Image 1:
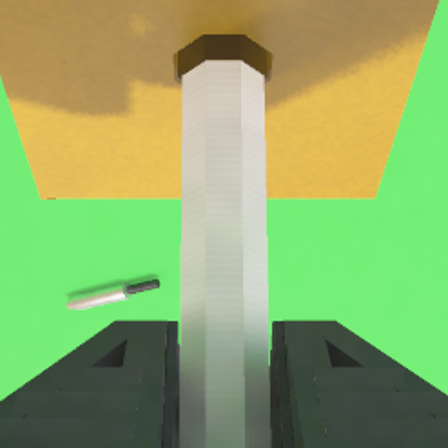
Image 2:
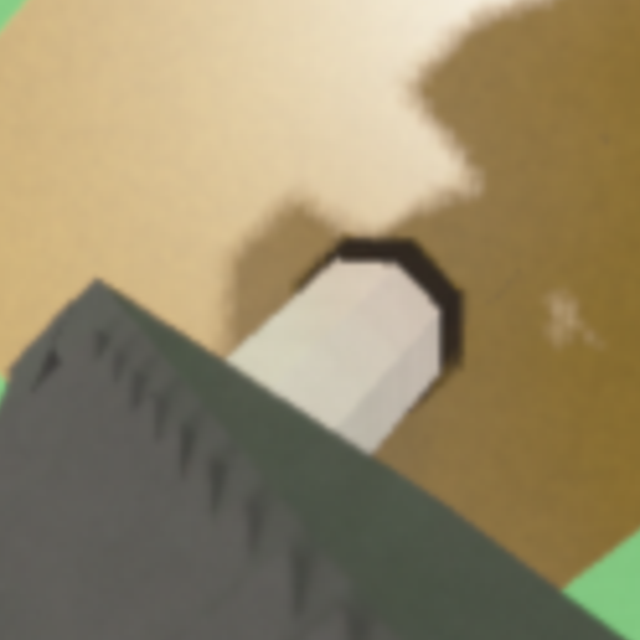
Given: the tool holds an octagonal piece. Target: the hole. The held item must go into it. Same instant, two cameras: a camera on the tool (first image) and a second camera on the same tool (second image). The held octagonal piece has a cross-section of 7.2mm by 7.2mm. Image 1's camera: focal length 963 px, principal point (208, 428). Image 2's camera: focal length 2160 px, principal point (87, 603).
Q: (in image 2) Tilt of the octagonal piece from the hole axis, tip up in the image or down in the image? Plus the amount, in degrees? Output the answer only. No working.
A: 0.1 degrees down
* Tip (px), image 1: (222, 82)
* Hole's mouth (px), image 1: (222, 67)
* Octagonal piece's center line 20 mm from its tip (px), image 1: (223, 287)
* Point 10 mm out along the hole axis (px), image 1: (223, 165)
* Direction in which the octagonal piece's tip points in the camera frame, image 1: [0.00, -0.96, 0.28]
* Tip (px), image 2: (367, 334)
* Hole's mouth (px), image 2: (376, 323)
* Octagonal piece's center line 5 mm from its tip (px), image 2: (337, 365)
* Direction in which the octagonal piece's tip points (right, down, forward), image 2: [0.39, -0.39, 0.84]
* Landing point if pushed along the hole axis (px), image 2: (377, 324)
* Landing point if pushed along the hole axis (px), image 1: (222, 67)
